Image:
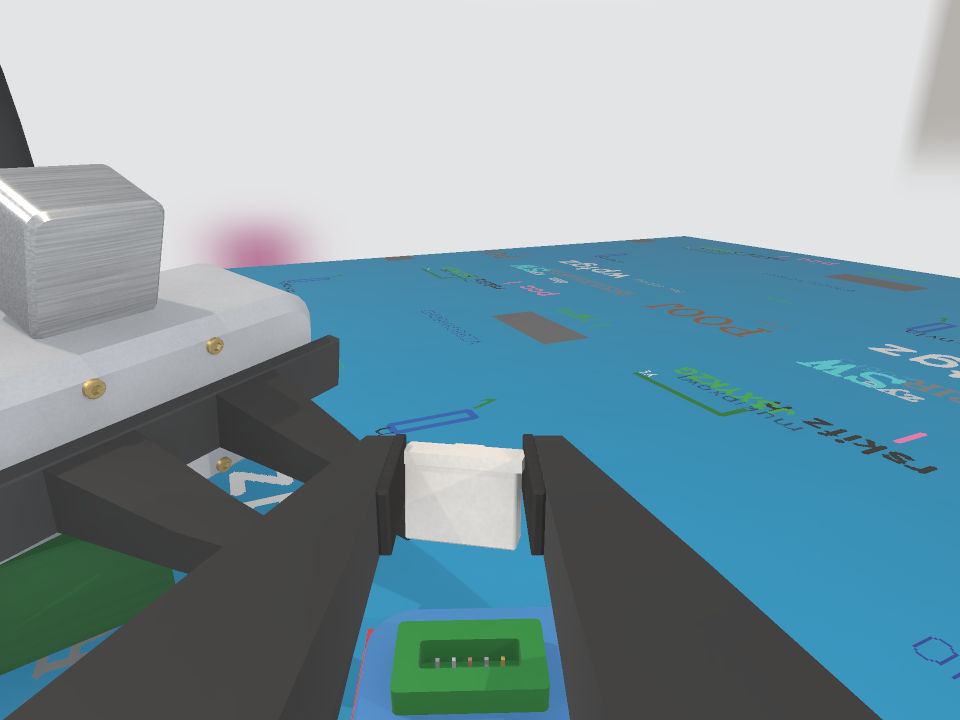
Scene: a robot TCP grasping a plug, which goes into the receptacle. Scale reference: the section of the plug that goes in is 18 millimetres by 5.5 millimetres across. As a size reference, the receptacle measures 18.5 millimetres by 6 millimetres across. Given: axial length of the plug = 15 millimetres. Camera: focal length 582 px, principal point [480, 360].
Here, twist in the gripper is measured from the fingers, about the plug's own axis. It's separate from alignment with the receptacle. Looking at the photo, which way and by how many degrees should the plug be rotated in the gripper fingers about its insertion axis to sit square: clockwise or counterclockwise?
counterclockwise, 13°
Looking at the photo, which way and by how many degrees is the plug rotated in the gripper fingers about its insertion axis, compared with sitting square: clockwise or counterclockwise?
clockwise, 13°
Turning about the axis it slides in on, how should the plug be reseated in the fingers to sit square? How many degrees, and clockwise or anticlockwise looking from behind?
13 degrees anticlockwise
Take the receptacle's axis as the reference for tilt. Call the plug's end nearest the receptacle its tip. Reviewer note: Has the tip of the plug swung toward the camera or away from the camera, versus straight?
The tip has swung 16° toward the camera.
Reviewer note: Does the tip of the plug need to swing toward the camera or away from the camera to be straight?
The tip needs to swing 16° away from the camera.
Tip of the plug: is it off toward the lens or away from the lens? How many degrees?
Toward the lens, 16°
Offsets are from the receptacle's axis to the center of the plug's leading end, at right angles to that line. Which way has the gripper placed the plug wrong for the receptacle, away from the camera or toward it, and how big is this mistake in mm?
Toward the camera, 1.5 mm.
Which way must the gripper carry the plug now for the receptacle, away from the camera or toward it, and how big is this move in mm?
Away from the camera, 1.5 mm.
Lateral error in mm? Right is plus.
-0.9 mm
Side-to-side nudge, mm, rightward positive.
0.9 mm
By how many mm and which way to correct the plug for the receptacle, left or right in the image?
0.9 mm right
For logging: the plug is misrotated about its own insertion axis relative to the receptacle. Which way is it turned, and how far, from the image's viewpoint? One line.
clockwise 14 degrees
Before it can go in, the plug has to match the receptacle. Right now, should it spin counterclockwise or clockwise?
counterclockwise
